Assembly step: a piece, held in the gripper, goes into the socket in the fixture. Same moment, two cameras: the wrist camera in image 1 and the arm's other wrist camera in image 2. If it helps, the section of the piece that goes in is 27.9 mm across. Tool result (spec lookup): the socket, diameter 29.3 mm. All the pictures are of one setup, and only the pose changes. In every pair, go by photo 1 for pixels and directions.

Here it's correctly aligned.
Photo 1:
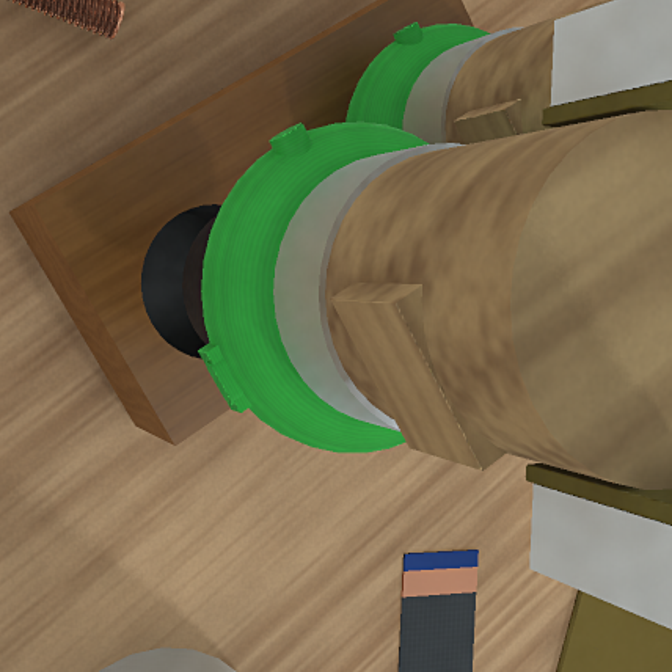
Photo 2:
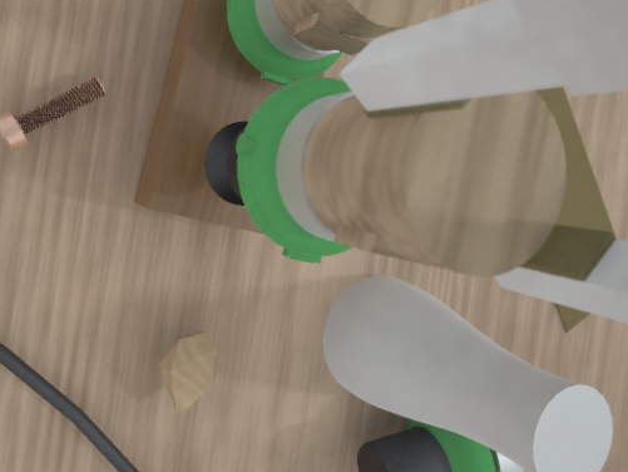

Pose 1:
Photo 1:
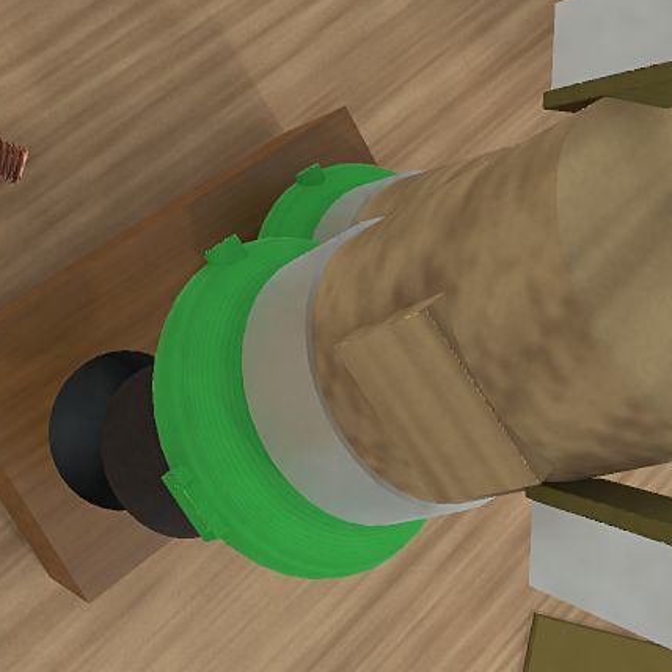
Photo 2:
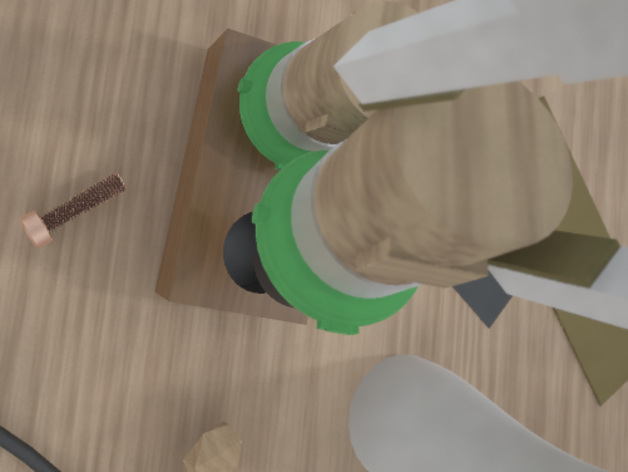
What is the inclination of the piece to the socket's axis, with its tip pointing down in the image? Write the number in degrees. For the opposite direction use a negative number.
+15
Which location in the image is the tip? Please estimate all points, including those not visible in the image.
(176, 450)
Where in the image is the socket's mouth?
(126, 430)
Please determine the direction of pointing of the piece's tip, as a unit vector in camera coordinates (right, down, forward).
[-0.52, 0.30, 0.80]
